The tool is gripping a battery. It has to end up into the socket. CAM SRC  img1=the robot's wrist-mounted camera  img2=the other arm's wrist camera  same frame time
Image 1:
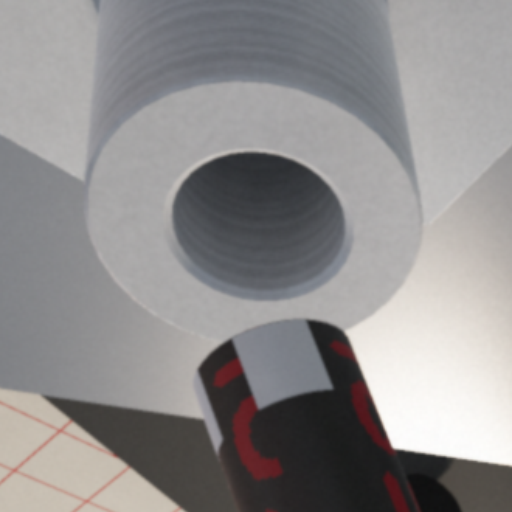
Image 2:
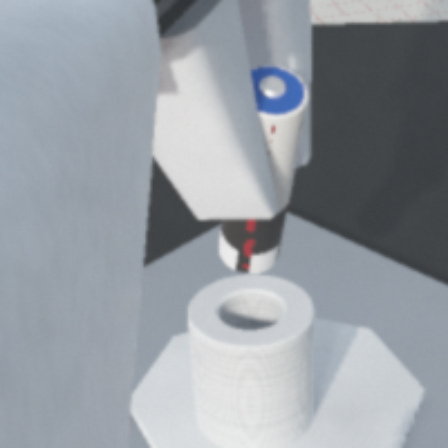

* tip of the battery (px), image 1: (272, 364)
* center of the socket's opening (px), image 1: (260, 230)
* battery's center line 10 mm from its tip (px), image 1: (310, 461)
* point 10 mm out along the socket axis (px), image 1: (264, 301)
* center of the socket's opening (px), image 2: (251, 309)
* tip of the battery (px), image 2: (249, 250)
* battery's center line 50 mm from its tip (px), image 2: (272, 89)
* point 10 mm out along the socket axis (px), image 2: (249, 274)
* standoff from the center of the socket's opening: 17.3 mm
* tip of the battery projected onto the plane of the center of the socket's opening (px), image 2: (251, 310)
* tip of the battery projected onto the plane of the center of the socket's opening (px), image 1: (265, 235)
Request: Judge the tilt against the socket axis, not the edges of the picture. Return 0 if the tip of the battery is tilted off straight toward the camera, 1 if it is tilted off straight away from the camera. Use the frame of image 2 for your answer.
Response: 1
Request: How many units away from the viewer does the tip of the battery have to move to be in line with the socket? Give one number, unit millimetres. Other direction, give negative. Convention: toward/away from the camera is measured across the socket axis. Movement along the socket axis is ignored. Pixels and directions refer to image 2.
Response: 0.8
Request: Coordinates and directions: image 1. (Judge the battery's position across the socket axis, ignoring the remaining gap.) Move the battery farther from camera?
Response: No
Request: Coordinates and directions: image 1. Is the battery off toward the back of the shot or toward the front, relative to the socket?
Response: Toward the back
